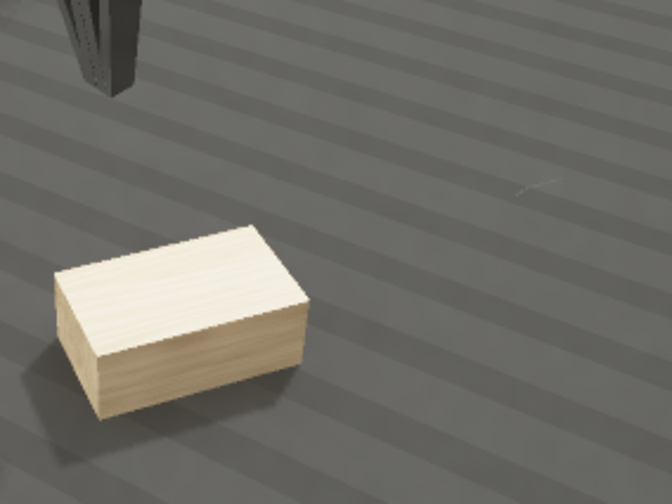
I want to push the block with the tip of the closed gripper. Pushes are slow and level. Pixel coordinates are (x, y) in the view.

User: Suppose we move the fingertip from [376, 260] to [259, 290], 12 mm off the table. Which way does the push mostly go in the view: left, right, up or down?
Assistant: left

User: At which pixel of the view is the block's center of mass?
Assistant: [178, 318]

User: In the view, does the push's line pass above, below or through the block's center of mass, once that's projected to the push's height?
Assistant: Through it

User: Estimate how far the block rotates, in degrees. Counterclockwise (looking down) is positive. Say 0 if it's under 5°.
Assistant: 0
